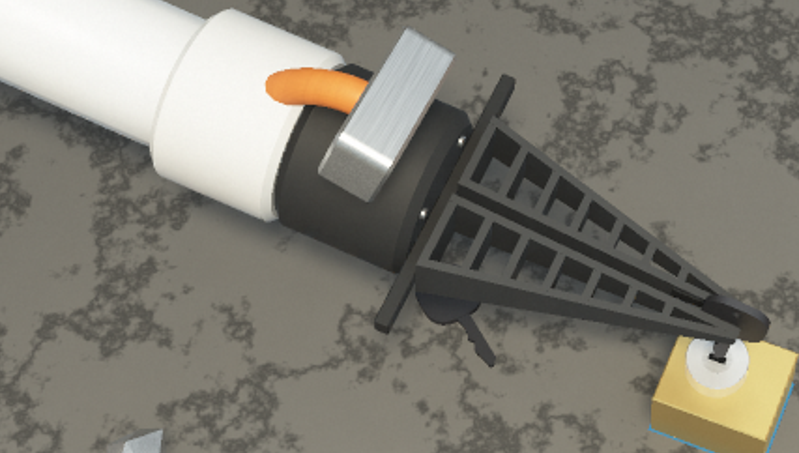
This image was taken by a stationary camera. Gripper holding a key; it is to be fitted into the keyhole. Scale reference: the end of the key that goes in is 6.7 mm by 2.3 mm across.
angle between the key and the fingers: 90°
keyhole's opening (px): [717, 358]
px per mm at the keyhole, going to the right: 2.4
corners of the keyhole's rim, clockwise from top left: [710, 352], [727, 358], [724, 364], [707, 358]
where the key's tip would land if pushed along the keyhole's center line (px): [716, 357]
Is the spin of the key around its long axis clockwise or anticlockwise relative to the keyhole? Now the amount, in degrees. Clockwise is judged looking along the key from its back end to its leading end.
Unclear from this view: probably between 12° clockwise and 17° anticlockwise. I'd look again from closer, or from another side.
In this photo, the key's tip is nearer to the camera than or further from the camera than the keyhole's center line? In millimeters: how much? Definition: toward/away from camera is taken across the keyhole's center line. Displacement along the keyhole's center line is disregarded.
0.4 mm further
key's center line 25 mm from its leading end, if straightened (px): [719, 331]
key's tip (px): [716, 354]
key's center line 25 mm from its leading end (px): [727, 333]
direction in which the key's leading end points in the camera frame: [-0.14, 0.40, 0.90]
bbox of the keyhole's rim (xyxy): [707, 352, 727, 364]
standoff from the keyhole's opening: 3.3 mm
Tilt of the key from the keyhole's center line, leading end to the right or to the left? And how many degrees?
8° left
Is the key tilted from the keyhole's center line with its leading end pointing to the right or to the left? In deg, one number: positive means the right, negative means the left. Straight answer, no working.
-8
